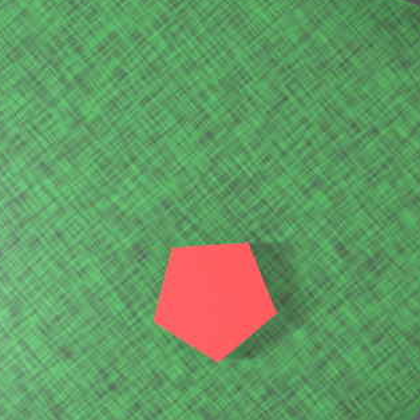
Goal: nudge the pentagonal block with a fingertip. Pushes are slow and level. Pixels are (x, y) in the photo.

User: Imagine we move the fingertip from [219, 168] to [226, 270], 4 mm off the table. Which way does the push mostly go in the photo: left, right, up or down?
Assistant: down

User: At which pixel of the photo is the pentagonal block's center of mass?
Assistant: [212, 297]

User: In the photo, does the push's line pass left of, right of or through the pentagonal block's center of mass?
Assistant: Right of it

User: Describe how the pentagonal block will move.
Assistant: It slides, and turns clockwise by about 10° (seen from above).
